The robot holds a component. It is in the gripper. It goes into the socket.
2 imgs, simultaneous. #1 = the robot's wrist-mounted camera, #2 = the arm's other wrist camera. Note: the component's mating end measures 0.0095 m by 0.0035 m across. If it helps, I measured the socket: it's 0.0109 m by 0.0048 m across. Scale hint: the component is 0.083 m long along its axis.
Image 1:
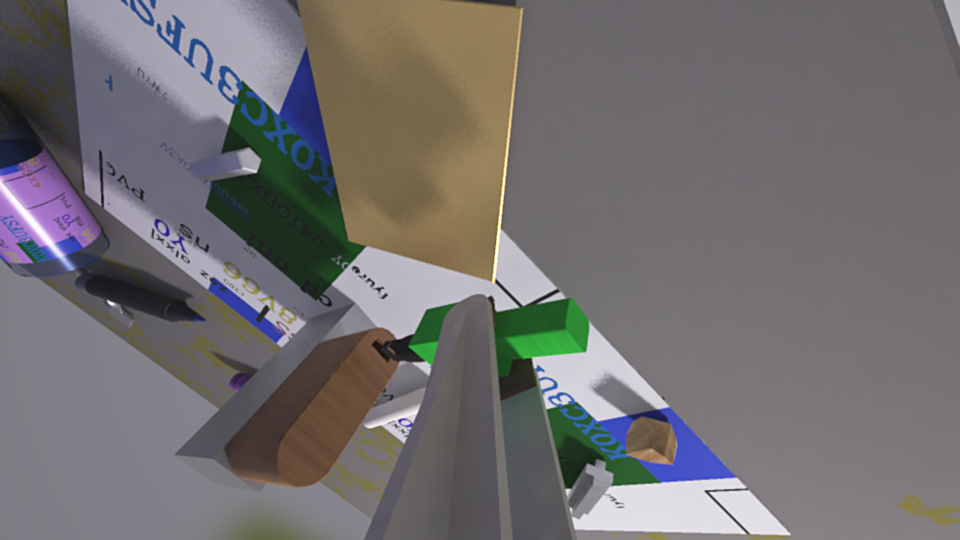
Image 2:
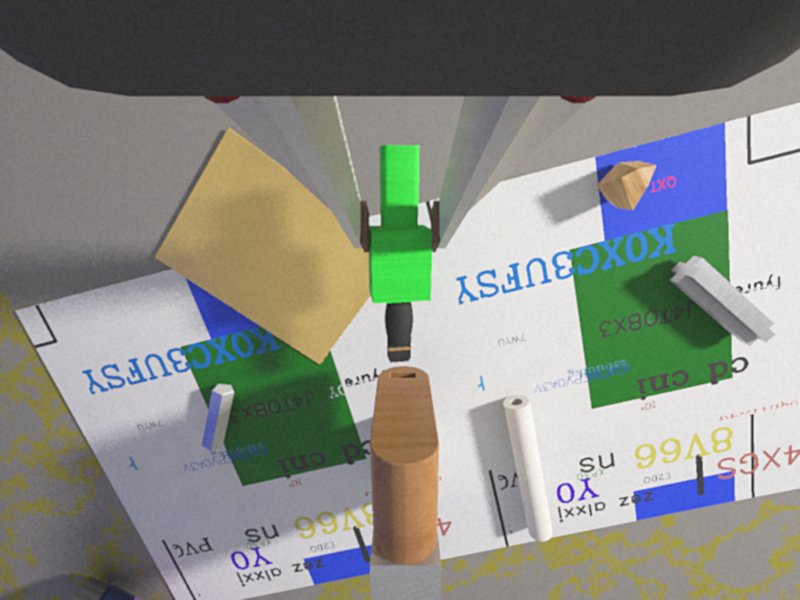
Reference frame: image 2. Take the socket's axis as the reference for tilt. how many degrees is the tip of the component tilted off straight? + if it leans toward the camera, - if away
-2°

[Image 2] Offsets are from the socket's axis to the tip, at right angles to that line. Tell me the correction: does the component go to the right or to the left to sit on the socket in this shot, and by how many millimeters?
To the right, 1 millimeter

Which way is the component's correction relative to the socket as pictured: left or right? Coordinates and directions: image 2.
Right

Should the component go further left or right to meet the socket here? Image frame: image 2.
right

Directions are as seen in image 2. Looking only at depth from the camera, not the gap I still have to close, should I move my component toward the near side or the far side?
Toward the far side.

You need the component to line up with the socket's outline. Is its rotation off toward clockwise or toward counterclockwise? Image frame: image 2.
It's off toward counterclockwise.

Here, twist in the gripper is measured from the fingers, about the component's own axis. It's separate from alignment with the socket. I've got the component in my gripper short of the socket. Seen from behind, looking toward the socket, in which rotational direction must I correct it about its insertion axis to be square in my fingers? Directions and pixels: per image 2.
Clockwise
